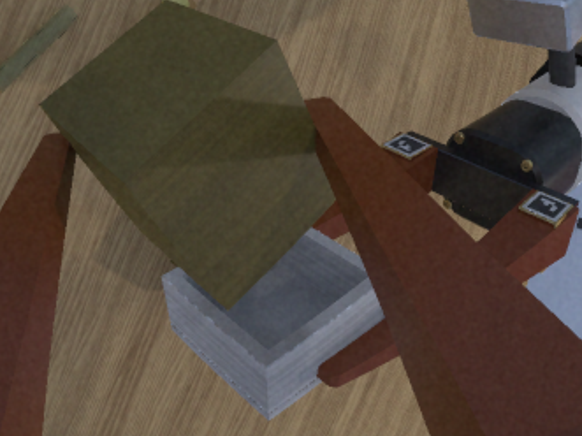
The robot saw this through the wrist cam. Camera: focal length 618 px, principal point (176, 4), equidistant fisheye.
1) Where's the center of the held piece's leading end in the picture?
(235, 214)

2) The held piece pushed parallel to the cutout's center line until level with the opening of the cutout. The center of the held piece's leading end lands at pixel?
(243, 300)

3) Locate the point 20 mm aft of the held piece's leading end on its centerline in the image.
(204, 165)

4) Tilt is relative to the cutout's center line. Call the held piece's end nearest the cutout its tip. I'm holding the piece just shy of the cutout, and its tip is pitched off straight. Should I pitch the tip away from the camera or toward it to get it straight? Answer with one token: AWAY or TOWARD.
TOWARD

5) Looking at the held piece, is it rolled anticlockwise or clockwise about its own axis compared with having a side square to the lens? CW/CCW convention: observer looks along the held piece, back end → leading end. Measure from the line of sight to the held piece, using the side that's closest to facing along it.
Anticlockwise

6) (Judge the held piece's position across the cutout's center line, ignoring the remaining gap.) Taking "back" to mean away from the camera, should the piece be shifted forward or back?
back

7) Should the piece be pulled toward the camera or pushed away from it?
pushed

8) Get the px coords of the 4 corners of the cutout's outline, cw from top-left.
(180, 275), (279, 218), (370, 274), (268, 350)

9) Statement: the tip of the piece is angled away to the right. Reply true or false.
true

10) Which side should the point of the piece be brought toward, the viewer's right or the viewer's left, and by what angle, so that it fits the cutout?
The viewer's left, 17.1°

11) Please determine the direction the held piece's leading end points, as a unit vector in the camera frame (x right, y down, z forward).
[0.42, 0.77, 0.48]

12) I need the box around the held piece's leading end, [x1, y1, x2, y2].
[139, 135, 343, 310]

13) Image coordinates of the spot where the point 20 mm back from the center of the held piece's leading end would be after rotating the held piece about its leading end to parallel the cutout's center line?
(229, 147)

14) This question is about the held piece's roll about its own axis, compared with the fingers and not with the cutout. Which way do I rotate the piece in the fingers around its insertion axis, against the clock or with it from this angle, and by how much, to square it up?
With the clock, 32.7°

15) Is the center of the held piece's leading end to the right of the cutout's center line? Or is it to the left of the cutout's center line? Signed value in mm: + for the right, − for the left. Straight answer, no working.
-9.1

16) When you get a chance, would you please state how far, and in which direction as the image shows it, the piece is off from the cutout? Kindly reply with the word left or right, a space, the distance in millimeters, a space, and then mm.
left 9.1 mm

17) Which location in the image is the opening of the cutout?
(274, 277)
